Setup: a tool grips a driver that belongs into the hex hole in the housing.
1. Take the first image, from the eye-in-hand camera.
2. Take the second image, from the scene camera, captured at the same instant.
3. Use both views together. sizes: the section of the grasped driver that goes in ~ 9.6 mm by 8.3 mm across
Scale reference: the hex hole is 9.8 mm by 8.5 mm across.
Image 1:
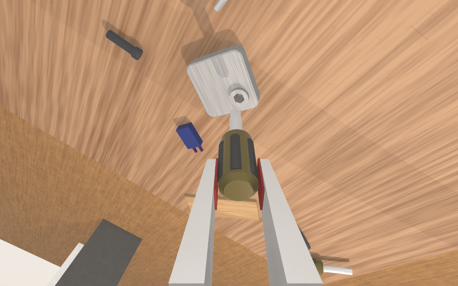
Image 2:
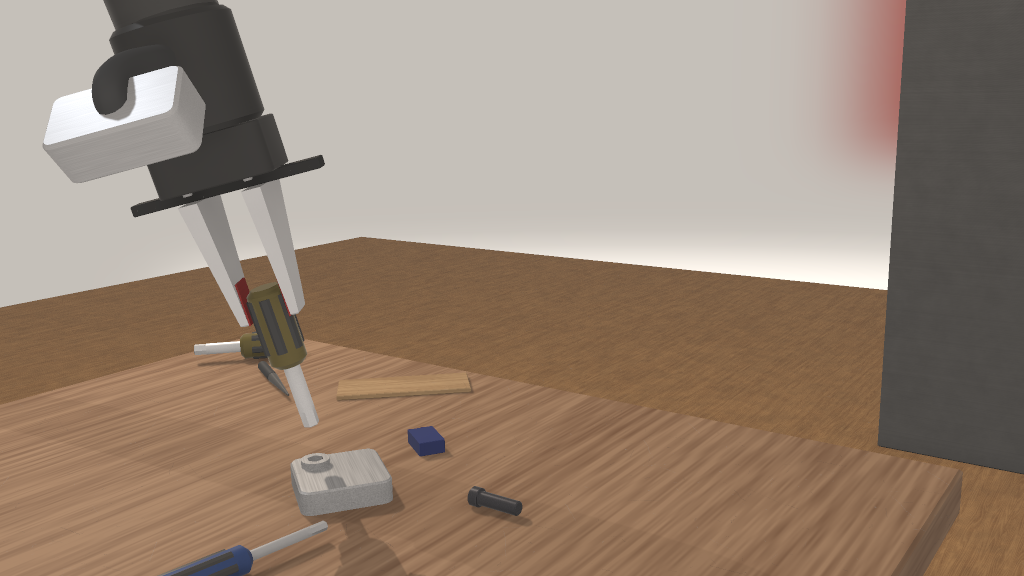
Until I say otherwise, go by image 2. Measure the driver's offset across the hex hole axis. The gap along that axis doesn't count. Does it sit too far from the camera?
Yes.
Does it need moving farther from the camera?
No.
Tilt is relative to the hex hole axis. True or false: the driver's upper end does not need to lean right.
false
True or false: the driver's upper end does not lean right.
true
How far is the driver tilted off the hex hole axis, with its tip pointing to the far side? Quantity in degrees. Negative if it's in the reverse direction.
0.5
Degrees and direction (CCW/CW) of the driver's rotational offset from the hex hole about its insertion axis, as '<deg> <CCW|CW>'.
21.7 CW
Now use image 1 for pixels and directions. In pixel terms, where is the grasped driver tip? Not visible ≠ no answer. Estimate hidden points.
(235, 113)
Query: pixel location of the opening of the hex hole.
(238, 98)
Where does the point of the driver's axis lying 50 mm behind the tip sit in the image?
(236, 149)
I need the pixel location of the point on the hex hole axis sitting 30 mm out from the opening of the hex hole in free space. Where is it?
(231, 117)
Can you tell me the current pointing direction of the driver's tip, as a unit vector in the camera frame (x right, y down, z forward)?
[0.00, -0.59, 0.81]
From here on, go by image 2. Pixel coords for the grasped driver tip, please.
(312, 424)
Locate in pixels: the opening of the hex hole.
(315, 458)
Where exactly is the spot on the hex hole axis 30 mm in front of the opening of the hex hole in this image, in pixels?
(311, 409)
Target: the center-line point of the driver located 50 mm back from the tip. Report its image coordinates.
(284, 346)
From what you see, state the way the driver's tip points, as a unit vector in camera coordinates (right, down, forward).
[0.26, 0.93, 0.27]
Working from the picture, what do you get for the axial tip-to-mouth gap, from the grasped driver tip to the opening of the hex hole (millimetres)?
20.1 mm
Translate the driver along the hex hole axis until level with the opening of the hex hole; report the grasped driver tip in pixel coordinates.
(314, 456)
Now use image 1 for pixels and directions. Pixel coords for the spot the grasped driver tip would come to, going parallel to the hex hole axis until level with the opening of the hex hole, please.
(240, 101)
